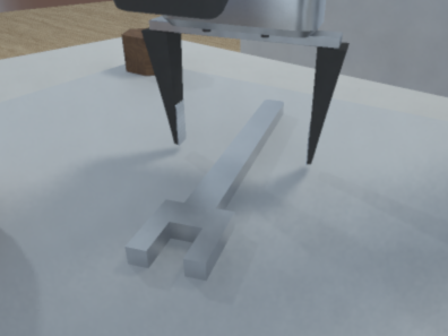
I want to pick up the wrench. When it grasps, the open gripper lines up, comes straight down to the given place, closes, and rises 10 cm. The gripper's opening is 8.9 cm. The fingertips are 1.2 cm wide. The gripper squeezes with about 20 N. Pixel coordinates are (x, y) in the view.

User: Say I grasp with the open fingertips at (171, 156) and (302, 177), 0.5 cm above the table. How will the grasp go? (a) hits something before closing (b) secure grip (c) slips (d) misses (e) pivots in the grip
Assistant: b
